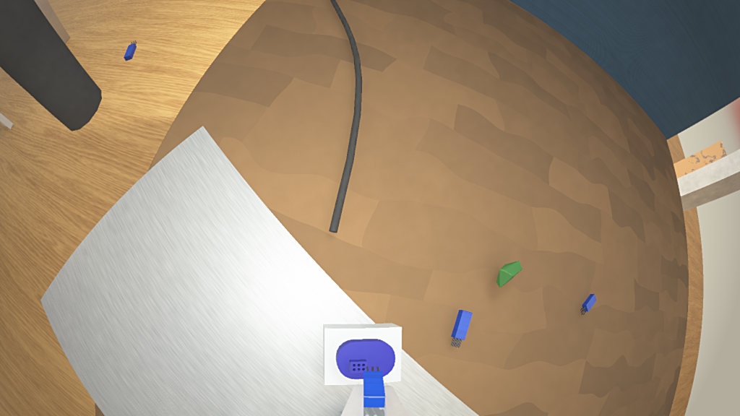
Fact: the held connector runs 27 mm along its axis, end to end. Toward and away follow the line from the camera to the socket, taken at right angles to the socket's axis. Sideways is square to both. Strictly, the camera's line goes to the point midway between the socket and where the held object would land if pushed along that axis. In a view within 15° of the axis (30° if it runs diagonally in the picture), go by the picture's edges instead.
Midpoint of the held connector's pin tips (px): (372, 369)
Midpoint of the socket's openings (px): (358, 367)
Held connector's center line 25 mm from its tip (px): (373, 399)
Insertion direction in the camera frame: [-0.20, 0.26, 0.94]
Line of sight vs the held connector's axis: 32 deg
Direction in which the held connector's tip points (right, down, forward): [-0.01, 0.02, 1.00]
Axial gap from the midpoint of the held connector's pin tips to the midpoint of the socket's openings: 16.6 mm
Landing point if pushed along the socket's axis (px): (365, 360)
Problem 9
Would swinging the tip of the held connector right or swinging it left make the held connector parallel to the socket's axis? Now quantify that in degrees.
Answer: Left, 17 deg
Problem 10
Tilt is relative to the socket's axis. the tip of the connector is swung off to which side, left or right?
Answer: right
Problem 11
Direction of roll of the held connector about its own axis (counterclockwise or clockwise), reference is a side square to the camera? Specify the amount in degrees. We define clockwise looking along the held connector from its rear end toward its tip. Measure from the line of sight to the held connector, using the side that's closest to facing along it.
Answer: Clockwise, 5 deg
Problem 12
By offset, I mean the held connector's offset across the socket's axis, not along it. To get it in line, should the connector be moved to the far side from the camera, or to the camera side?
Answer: To the far side from the camera, 1.1 mm.
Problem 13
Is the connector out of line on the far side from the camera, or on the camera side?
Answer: On the camera side, 1.1 mm.
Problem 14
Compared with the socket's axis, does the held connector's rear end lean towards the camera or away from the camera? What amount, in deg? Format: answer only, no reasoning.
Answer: Away, 6 deg
